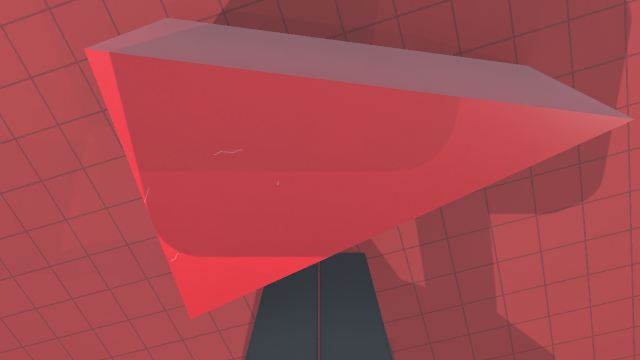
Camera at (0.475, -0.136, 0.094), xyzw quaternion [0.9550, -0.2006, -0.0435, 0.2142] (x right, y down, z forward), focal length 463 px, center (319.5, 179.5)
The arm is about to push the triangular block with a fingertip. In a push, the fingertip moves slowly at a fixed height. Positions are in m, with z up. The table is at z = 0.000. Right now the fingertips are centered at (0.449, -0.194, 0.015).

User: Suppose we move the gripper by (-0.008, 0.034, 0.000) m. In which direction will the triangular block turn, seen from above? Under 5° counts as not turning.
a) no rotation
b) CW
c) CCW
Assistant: b

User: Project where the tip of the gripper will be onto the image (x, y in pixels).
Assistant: (206, 172)

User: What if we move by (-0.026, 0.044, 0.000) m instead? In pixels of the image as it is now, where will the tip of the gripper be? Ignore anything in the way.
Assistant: (97, 165)

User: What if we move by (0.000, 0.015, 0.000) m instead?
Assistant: (288, 238)

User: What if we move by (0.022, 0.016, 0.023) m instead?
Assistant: (411, 268)
